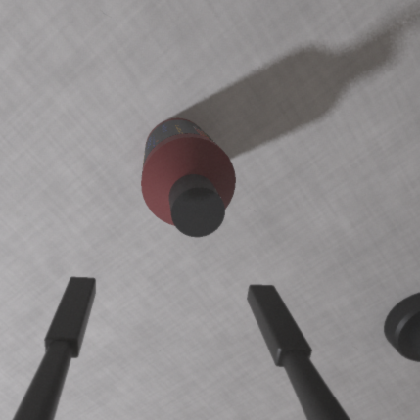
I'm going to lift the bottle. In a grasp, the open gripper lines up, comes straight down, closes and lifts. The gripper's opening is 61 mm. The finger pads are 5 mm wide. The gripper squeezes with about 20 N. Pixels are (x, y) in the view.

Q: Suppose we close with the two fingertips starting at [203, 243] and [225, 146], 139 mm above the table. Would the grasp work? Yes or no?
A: No
